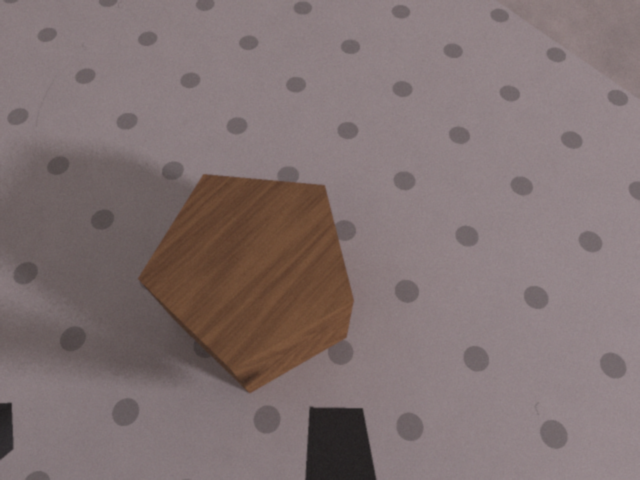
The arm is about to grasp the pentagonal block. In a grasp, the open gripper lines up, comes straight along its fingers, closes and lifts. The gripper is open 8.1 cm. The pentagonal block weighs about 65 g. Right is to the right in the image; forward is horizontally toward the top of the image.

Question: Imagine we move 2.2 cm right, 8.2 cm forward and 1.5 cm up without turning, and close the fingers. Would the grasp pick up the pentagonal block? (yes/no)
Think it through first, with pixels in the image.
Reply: Open fingertips: [122, 144] and [380, 147]
Their height above the table: 4.7 cm
Way in: clear.
Between the pads: nothing. They close 0.3 cm to the side of it.
Answer: no

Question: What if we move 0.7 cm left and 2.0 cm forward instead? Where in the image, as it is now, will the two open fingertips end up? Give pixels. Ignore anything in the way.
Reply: [4, 354] and [284, 358]

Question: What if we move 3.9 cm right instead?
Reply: [154, 425] and [450, 429]
